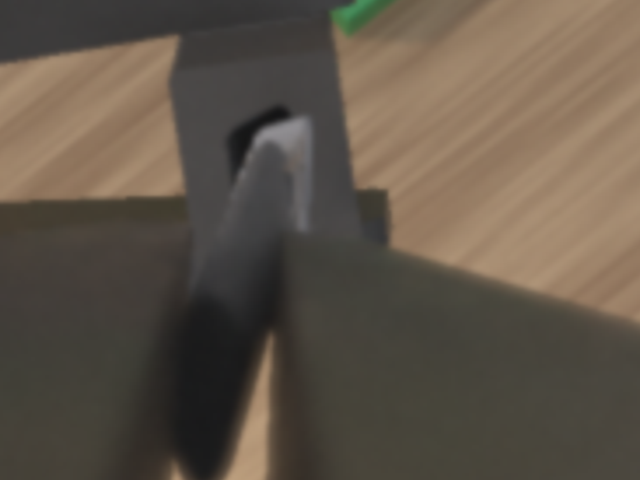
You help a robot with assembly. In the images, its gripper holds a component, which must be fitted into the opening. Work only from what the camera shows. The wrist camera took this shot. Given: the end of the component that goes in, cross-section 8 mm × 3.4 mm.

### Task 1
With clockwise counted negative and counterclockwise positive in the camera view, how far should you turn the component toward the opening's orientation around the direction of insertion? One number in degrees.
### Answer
+10°
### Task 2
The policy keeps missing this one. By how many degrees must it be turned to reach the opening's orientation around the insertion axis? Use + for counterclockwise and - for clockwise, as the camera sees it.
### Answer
10°
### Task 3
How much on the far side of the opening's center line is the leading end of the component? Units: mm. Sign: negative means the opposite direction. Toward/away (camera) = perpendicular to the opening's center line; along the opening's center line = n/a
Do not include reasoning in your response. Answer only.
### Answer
-1.5
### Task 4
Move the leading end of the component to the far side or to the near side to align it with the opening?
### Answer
far side
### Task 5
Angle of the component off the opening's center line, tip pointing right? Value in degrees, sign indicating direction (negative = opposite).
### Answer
6
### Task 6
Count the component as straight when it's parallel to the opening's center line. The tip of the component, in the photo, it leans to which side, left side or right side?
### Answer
right
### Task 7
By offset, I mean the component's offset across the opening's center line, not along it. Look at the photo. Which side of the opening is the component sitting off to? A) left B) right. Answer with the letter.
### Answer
B
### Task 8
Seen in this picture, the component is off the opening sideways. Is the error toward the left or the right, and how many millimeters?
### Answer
Toward the right, 1.0 mm
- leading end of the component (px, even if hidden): x=283, y=174
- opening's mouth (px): x=267, y=176
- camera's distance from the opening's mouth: 12.9 cm
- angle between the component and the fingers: 6°
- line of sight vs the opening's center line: 16°
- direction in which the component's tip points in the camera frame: [0.20, -0.21, 0.96]
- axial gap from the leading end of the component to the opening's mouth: 4.7 mm
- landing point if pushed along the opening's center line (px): x=283, y=154
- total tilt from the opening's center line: 6°
